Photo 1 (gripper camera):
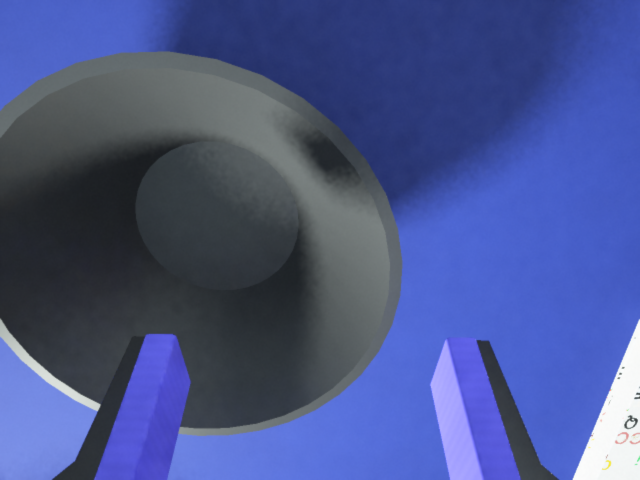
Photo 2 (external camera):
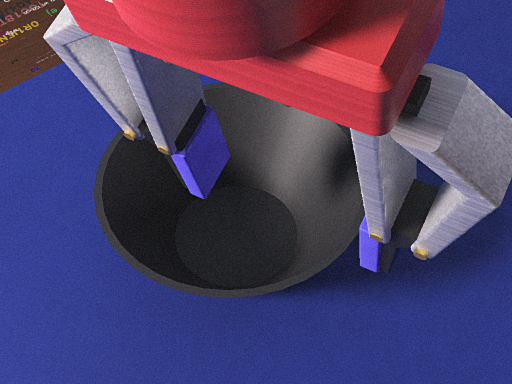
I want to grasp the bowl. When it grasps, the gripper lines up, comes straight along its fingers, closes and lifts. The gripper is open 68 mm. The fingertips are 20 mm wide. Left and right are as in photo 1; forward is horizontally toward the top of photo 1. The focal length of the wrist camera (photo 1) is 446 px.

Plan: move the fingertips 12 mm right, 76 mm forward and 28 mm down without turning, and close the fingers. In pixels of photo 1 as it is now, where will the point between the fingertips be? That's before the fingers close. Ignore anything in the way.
(359, 47)

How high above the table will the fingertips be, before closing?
36 mm

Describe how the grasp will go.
A finger hits the bowl on the way in.

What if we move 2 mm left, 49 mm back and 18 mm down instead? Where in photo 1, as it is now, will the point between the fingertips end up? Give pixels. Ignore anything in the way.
(306, 433)

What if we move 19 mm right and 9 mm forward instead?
(383, 334)
